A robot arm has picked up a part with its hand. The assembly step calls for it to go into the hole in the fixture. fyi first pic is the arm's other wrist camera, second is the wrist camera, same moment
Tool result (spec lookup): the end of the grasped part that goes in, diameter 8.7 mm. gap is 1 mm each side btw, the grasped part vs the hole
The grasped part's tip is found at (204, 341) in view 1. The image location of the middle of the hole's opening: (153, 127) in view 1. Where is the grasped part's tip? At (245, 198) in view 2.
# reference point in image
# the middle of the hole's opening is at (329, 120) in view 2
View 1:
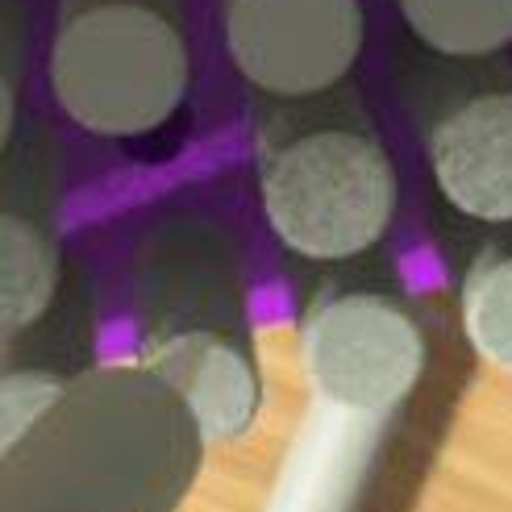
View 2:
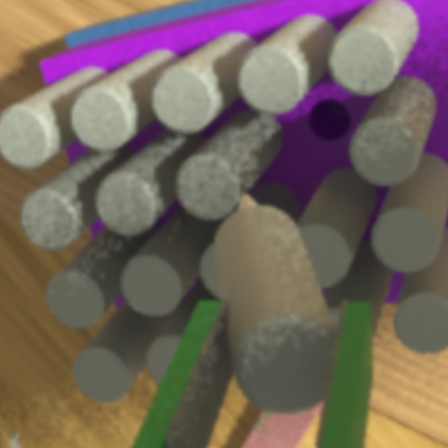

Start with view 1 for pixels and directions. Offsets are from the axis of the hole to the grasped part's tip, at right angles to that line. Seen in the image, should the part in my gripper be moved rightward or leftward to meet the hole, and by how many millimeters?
Leftward, 3.6 mm

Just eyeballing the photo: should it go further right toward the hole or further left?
It should go further left.

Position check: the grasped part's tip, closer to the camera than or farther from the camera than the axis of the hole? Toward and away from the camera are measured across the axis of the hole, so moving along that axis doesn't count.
farther

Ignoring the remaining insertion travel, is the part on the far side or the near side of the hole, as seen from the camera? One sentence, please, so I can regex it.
It is on the far side.

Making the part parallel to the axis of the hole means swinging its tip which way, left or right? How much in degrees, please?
18.2 deg left

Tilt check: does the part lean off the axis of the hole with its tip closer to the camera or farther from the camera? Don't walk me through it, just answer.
farther

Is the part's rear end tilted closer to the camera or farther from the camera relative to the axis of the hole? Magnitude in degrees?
2.4 deg closer
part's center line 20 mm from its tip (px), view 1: (143, 416)
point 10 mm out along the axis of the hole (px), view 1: (155, 149)
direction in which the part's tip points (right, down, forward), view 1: [0.25, -0.34, 0.91]
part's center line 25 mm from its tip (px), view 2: (257, 246)
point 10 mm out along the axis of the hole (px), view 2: (322, 130)
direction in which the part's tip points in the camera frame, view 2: [-0.25, -0.31, 0.92]
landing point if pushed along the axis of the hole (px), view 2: (314, 111)
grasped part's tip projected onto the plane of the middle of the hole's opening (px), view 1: (182, 142)

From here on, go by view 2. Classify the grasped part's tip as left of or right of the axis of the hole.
left

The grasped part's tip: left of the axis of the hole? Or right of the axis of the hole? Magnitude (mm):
3.8 mm left
